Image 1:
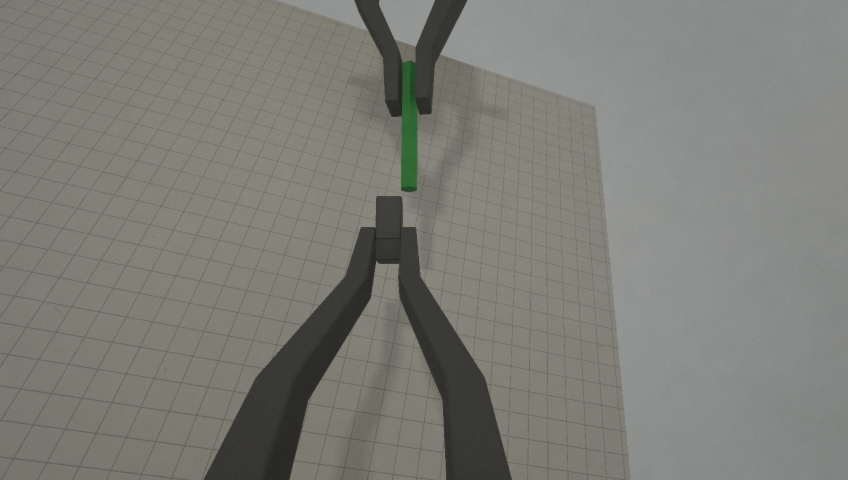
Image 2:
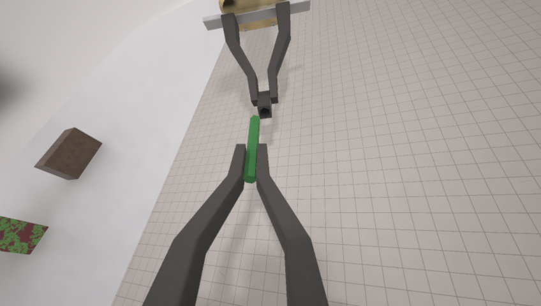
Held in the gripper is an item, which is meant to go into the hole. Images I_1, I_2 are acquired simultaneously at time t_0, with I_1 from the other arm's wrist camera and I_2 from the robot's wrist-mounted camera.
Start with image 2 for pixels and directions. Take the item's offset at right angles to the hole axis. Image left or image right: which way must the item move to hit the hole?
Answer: Image right

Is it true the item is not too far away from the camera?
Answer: No

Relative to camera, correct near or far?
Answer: Near

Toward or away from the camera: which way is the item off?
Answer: Away from the camera
